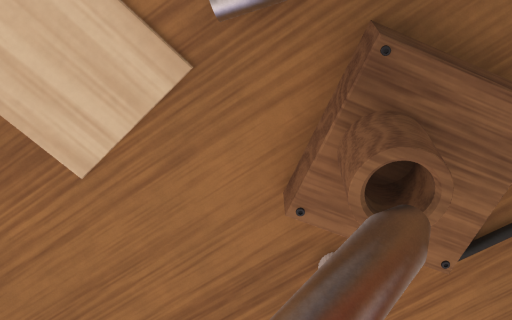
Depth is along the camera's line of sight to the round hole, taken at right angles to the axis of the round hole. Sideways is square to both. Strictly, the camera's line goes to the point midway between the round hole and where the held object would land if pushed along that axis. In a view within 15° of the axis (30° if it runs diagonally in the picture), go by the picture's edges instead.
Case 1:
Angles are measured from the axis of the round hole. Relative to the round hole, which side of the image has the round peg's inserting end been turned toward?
Right
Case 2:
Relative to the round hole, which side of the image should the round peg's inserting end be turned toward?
Left
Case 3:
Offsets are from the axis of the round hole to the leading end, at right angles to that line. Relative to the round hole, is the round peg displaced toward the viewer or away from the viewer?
Away from the viewer
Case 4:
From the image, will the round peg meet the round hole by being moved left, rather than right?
No
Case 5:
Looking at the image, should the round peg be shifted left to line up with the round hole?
No
